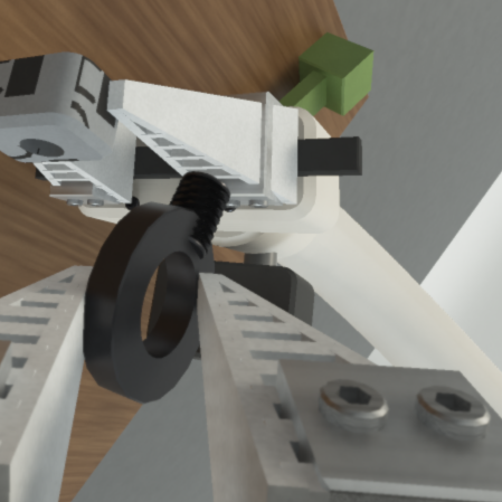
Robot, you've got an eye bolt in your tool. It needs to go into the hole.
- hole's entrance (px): [41, 148]
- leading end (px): [206, 185]
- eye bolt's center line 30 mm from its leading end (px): [140, 333]
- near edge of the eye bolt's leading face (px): [213, 175]
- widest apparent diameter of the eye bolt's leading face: 52 px
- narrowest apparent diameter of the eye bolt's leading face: 24 px
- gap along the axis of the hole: 0.0086 m
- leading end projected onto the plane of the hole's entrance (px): [211, 143]
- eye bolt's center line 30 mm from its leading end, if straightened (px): [185, 353]
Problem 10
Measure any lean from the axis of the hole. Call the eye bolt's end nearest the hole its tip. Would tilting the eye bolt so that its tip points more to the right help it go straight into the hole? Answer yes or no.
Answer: no
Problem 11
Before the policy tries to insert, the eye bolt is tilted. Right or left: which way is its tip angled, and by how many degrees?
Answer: Right, 16.3 degrees
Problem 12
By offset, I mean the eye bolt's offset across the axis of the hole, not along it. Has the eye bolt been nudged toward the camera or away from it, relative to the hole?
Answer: Toward it
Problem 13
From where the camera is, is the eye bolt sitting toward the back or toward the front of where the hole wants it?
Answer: front
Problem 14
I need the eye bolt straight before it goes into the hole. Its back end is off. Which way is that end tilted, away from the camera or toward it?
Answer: Toward the camera.
